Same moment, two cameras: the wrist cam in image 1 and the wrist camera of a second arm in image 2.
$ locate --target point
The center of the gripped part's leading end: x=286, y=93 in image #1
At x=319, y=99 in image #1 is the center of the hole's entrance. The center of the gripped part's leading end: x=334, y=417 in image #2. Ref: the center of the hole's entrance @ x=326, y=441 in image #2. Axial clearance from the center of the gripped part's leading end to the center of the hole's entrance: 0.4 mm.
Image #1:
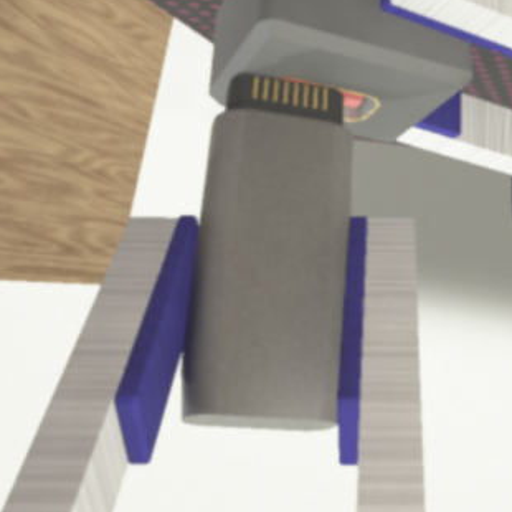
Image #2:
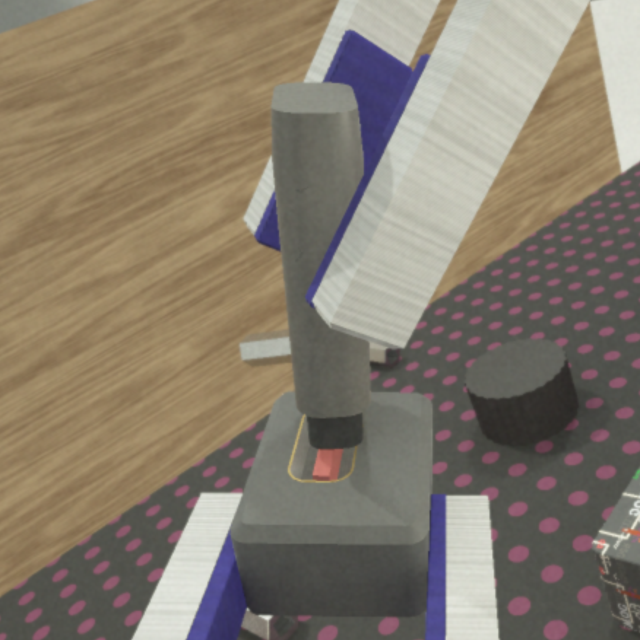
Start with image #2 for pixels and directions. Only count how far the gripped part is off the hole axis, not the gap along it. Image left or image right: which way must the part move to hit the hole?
Image left
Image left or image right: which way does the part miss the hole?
Image right
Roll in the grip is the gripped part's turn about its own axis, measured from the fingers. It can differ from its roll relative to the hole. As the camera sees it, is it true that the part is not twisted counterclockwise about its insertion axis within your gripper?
Yes
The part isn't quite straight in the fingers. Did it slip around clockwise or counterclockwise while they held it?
It slipped around clockwise, 18 degrees.
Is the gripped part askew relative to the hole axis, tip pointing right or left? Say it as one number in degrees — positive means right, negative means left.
-2
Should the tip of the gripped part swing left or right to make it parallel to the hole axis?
Right
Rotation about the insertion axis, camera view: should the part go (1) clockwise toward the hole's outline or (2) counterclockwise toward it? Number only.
1
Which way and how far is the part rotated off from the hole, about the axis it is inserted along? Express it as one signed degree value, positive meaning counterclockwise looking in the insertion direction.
+10°
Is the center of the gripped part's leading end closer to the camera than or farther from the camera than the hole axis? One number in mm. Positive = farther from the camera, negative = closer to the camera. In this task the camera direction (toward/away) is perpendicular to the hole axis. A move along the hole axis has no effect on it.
5.4
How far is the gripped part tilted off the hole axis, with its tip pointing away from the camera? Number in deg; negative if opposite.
-1
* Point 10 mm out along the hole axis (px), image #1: x=317, y=159
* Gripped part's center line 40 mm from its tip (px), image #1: x=264, y=368
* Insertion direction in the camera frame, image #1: [-0.01, -0.89, 0.45]
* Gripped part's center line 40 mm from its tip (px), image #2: x=317, y=152
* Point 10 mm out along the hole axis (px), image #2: x=320, y=385
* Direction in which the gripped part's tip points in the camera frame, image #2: [-0.03, 0.84, 0.55]
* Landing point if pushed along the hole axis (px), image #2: x=334, y=419
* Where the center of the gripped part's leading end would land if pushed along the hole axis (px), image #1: x=286, y=90
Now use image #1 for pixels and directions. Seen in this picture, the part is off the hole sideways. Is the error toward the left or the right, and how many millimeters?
Toward the left, 5.0 mm
